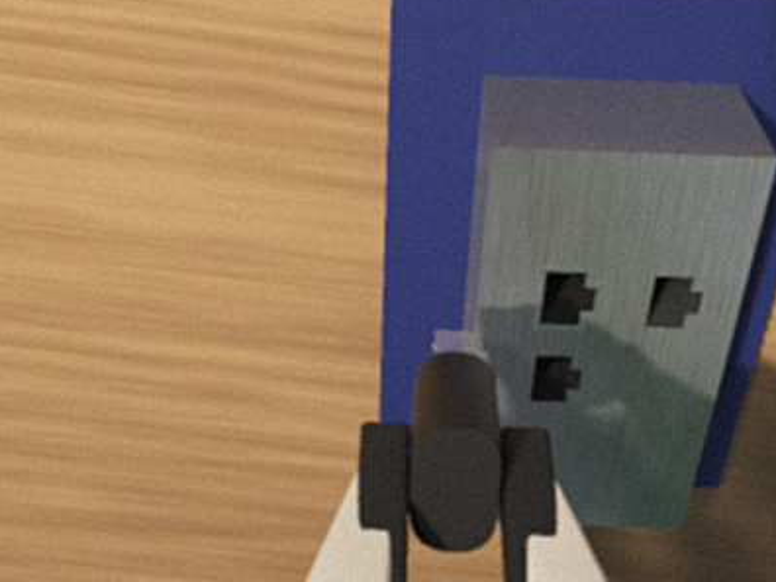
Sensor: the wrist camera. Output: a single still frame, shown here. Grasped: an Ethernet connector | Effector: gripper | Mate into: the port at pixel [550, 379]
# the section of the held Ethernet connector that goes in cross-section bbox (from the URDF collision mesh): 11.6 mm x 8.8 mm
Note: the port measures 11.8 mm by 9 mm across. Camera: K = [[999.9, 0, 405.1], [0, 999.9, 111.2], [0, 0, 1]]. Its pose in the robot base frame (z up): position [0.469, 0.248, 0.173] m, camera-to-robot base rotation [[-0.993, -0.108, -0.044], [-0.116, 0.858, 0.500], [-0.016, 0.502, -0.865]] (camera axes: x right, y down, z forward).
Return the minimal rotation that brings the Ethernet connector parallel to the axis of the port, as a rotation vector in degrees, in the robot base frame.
[-19, -4, 0]

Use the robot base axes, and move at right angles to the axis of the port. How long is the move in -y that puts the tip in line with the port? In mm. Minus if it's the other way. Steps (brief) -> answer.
Move right ≈ 16.6 mm, along [-0.97, -0.24, 0.00]
Move away from the camera ≈ 23.0 mm, along [-0.24, 0.97, 0.00]
y: 16.6 × -0.24 + 23.0 × 0.97 = 18.3 mm
=> -18.3

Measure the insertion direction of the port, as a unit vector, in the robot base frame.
[0.00, 0.00, -1.00]

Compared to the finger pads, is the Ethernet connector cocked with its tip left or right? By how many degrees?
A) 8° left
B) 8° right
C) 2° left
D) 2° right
D

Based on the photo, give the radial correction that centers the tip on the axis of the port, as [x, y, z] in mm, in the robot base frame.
[-21.5, 18.4, 0.0]

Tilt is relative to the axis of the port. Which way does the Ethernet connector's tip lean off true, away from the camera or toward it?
Away

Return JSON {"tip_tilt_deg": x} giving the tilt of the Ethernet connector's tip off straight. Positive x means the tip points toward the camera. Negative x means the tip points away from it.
{"tip_tilt_deg": -19}

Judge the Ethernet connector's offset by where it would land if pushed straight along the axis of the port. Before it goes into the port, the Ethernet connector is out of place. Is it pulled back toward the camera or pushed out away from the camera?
Pulled back

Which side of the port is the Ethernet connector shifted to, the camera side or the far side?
The camera side, 23.0 mm.
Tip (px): x=453, y=363
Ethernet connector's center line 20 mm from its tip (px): x=454, y=424
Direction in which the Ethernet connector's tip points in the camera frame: [0.04, -0.19, 0.98]
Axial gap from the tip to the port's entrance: 17.7 mm
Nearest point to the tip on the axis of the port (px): x=562, y=454
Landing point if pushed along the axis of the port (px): x=451, y=292
